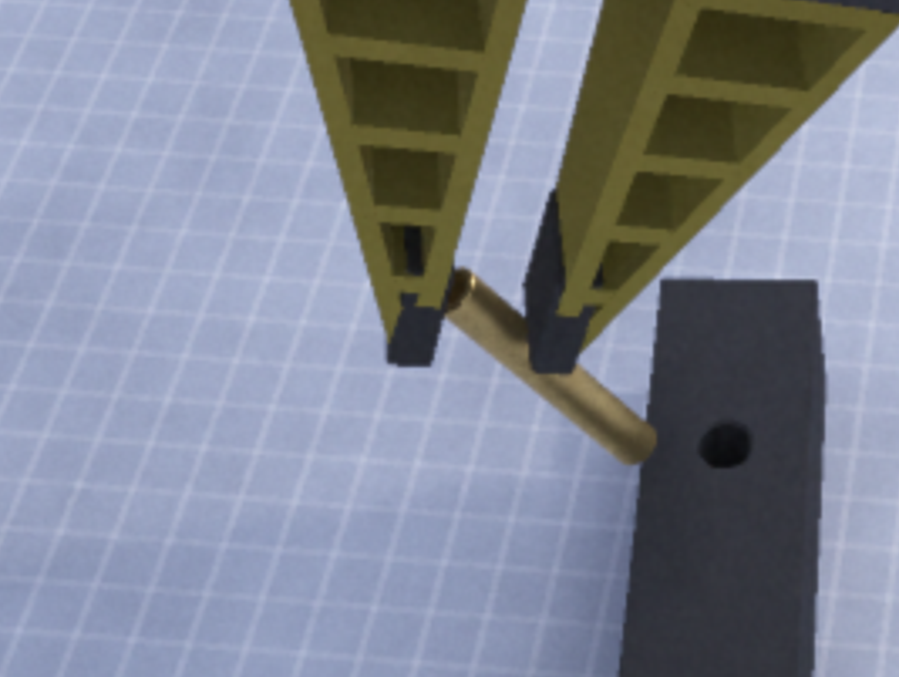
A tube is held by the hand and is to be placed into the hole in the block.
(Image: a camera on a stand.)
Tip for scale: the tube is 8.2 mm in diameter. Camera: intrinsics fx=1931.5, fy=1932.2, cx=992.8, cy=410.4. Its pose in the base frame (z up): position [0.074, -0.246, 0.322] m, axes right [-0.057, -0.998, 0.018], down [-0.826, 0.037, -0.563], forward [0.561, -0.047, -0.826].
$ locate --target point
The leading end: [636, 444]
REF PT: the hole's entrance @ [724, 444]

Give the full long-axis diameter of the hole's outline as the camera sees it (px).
53 px
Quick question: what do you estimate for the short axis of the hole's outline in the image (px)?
44 px
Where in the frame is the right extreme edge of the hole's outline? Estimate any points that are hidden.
[750, 439]
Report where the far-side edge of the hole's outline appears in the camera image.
[719, 423]
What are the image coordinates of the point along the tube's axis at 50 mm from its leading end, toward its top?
[464, 299]
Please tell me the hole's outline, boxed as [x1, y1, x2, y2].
[698, 422, 751, 466]
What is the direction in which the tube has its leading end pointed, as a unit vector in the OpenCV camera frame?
[0.38, 0.46, 0.80]
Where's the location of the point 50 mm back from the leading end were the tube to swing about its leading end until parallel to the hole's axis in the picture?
[592, 265]
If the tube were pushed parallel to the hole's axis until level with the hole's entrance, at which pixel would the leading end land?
[638, 455]
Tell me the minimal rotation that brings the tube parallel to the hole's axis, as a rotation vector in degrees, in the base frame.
[24, 3, 0]
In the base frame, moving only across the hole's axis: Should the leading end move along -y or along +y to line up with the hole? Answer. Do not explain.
-y
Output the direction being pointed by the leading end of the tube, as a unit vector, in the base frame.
[0.05, -0.40, -0.91]
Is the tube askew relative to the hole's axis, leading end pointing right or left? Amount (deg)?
Right, 24°
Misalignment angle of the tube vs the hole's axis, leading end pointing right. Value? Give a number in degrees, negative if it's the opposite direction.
24
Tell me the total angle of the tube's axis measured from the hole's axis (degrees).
24°
